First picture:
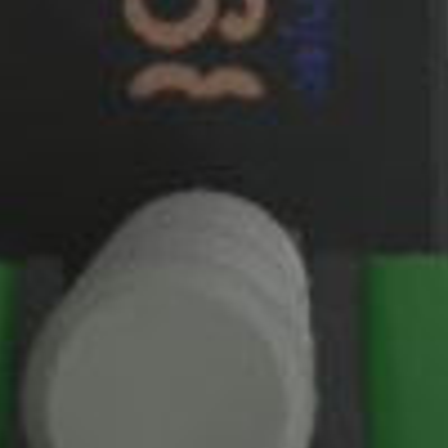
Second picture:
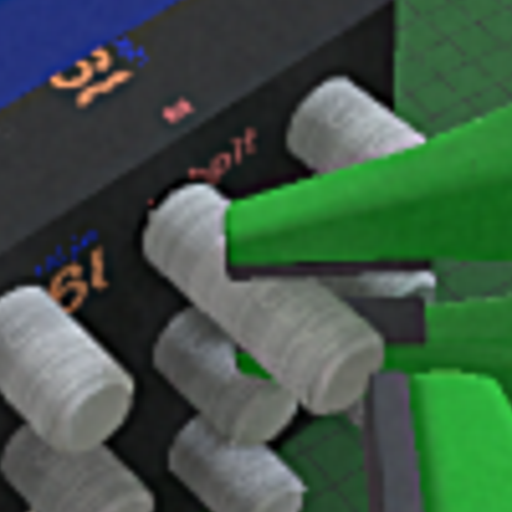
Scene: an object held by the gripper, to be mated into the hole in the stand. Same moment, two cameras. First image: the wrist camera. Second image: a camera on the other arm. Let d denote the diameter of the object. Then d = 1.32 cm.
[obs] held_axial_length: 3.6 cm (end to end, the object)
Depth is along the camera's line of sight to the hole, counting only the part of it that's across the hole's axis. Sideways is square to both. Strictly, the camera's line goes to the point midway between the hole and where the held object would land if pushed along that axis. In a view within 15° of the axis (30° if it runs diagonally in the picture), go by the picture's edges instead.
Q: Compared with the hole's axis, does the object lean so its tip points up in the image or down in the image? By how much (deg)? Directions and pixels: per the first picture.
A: Down, 0.2°

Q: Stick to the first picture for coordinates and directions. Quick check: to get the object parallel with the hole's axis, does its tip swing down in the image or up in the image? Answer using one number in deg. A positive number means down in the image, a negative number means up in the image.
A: -0.2

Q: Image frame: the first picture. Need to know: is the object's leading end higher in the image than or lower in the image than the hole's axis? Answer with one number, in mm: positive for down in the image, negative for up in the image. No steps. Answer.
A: 0.0

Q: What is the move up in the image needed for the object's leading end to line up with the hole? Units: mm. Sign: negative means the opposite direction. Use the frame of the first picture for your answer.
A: 0.0
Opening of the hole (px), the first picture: x=201, y=295
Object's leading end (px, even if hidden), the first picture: x=201, y=295
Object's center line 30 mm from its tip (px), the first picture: x=174, y=382
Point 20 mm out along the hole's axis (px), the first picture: x=185, y=349
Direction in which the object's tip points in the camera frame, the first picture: [-0.01, 0.05, 1.00]
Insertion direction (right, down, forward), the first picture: [-0.01, 0.04, 1.00]
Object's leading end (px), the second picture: x=174, y=218
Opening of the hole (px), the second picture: x=173, y=218
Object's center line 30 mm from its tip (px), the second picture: x=320, y=350
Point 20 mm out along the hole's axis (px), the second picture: x=268, y=303
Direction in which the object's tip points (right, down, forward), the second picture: [-0.63, -0.52, 0.58]
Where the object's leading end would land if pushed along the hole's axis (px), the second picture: x=173, y=217
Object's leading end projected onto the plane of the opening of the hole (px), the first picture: x=201, y=295

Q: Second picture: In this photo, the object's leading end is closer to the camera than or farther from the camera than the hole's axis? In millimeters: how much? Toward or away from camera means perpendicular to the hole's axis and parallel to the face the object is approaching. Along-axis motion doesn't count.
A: 0.0 mm
